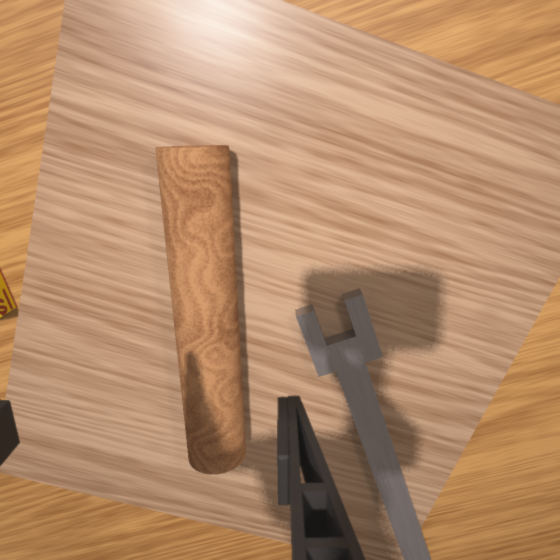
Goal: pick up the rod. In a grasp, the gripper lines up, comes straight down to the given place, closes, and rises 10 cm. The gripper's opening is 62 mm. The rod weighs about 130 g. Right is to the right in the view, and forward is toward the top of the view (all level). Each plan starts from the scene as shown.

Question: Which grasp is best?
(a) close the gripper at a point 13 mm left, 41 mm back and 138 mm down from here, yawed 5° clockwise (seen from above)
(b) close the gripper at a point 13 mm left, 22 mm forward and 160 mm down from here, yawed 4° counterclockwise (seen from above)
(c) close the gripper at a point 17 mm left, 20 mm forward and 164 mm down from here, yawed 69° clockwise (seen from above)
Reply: (b)
